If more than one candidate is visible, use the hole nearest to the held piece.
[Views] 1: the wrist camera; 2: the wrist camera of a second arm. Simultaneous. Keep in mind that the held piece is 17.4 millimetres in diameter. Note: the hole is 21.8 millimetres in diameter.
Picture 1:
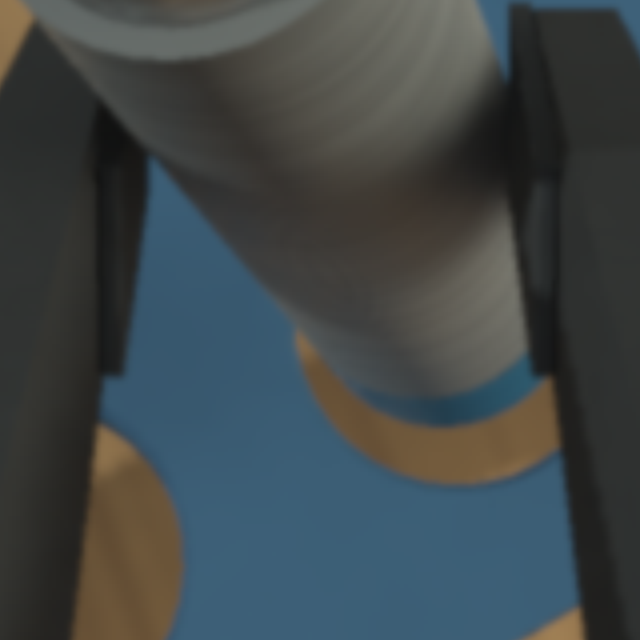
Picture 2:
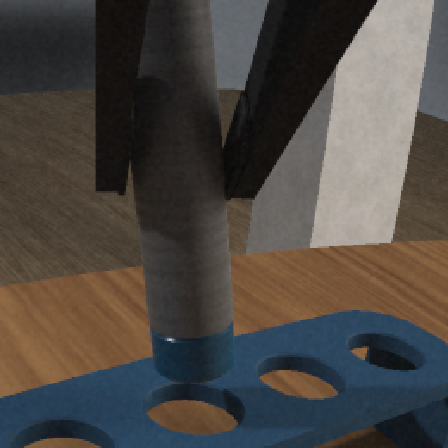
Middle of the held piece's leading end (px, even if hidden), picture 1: (445, 292)
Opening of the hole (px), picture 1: (454, 317)
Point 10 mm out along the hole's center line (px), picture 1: (460, 285)
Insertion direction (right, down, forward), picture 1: [0.00, 0.43, 0.90]
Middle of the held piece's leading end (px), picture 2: (194, 365)
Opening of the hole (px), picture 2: (194, 406)
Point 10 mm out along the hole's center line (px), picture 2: (198, 366)
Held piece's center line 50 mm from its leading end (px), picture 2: (174, 134)
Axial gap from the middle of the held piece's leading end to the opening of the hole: 10.8 mm
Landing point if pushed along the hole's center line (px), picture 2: (189, 407)
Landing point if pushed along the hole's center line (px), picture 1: (439, 326)

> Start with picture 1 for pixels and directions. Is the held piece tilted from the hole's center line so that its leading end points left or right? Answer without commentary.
Right

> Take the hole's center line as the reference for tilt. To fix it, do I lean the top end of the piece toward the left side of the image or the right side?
Right side

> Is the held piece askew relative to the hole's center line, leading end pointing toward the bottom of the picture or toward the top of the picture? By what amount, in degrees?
0 deg

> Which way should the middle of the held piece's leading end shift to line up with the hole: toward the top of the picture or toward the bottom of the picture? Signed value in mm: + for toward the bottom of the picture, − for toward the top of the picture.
-0.6
